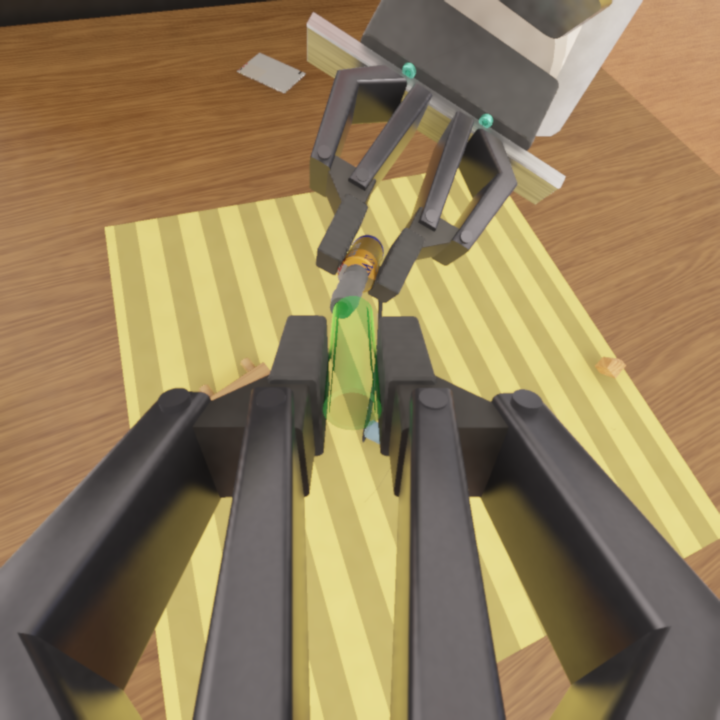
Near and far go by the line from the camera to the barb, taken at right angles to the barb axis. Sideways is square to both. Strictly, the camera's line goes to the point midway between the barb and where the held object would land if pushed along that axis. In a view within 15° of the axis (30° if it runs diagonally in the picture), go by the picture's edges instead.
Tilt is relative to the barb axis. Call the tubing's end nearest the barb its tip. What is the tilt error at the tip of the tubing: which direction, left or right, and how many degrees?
Left, 10°
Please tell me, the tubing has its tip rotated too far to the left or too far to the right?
Too far to the left.
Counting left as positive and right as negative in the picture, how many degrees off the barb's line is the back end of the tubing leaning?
-10°
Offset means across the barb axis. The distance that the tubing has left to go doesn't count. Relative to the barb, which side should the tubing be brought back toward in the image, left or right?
Left
